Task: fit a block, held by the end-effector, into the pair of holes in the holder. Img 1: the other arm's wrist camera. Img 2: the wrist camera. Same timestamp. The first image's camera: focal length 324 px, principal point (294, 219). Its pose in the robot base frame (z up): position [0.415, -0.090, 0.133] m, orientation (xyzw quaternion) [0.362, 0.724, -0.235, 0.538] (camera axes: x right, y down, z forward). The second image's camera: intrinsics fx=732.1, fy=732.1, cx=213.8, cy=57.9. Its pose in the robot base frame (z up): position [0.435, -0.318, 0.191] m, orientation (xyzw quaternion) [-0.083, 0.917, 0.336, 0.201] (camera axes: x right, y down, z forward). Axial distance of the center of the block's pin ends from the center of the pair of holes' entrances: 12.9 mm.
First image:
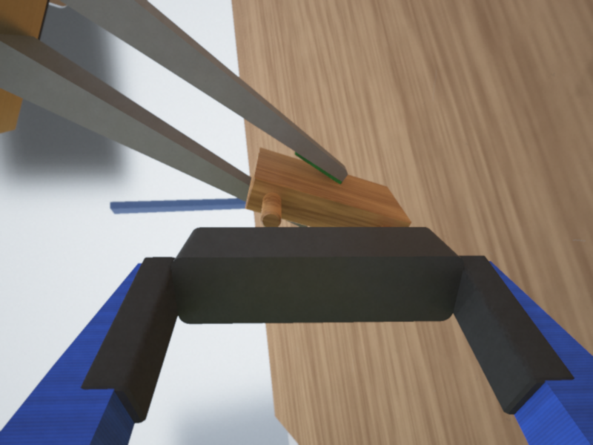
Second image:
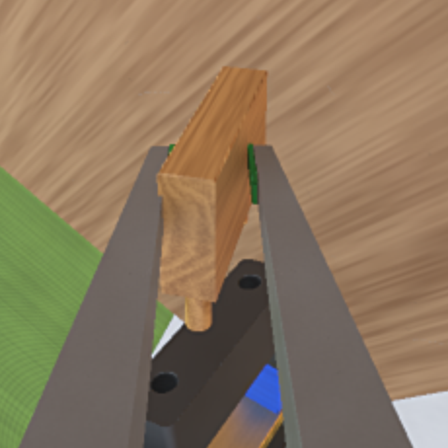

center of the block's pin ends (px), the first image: (336, 238)
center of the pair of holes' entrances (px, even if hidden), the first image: (314, 259)
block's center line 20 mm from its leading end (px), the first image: (327, 207)
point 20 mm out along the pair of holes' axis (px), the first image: (308, 229)
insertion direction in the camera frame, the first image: [0.04, 0.37, -0.93]
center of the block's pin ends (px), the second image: (219, 268)
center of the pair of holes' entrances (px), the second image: (210, 327)
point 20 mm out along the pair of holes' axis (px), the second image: (200, 261)
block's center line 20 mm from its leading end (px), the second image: (219, 202)
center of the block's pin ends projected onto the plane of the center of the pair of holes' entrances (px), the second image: (225, 309)
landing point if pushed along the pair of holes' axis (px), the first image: (343, 259)
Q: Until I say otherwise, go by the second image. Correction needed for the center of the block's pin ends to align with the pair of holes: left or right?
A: left
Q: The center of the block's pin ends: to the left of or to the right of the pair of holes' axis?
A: right
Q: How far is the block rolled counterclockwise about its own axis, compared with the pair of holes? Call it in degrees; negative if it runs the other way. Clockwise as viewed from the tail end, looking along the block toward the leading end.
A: 17
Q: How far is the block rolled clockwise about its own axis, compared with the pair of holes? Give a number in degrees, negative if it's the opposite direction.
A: -17
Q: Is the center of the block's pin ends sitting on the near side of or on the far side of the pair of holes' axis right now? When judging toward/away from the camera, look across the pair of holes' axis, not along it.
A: far side
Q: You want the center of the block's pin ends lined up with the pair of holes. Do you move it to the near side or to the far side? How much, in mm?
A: 6.2 mm to the near side
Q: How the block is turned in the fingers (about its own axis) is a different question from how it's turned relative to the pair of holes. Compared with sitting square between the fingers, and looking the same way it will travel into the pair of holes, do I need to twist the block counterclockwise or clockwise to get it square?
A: counterclockwise
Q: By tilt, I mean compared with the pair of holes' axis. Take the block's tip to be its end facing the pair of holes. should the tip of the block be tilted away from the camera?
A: no
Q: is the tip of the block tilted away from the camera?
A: yes
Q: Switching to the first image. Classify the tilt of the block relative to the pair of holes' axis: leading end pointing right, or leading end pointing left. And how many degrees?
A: 2 deg left
